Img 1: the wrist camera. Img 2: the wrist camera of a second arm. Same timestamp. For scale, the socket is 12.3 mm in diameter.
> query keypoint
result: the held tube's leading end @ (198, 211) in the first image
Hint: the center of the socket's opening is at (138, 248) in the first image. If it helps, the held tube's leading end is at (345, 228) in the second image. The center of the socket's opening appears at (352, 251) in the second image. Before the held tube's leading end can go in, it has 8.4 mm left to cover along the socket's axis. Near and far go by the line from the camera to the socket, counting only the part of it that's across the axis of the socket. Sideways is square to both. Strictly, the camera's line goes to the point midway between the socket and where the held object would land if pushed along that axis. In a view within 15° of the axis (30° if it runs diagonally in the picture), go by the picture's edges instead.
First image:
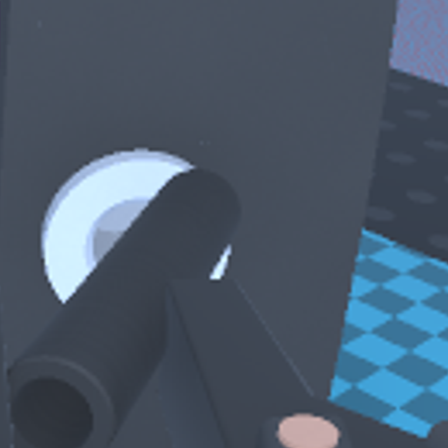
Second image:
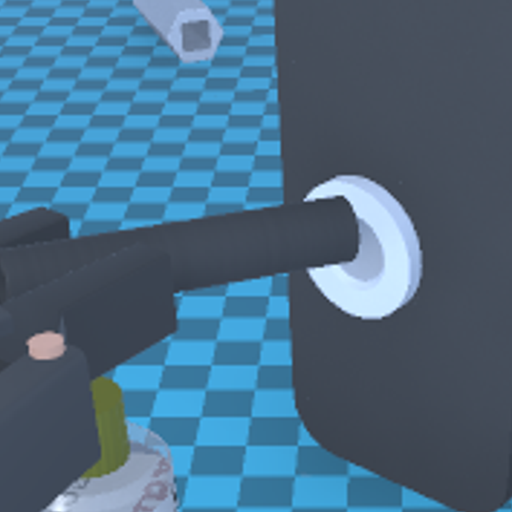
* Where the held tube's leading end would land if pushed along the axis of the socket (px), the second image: (376, 211)
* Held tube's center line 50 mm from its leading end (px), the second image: (51, 278)
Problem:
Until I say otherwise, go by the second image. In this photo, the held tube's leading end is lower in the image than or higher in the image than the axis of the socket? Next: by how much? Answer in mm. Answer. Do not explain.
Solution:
Higher, 4.0 mm
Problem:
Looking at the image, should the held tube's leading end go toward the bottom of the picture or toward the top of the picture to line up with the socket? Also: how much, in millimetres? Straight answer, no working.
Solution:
Down, 4.0 mm
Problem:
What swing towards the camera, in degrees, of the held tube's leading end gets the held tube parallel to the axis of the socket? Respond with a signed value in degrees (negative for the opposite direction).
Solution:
-18
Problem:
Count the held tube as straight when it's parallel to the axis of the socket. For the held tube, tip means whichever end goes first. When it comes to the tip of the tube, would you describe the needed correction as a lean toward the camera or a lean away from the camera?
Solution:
Away
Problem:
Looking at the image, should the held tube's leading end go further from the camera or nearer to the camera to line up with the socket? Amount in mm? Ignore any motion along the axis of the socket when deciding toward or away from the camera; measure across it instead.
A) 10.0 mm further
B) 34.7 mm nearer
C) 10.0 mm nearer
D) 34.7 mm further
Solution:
A
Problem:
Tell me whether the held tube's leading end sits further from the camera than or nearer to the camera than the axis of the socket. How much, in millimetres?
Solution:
Nearer, 10.0 mm
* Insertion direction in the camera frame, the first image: [-0.02, -0.37, 0.93]
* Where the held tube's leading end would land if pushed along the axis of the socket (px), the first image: (185, 185)
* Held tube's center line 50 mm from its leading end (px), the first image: (79, 378)
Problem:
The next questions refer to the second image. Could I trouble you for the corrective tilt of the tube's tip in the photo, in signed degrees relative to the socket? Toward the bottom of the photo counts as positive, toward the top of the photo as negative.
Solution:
-18°
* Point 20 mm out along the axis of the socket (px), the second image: (277, 294)
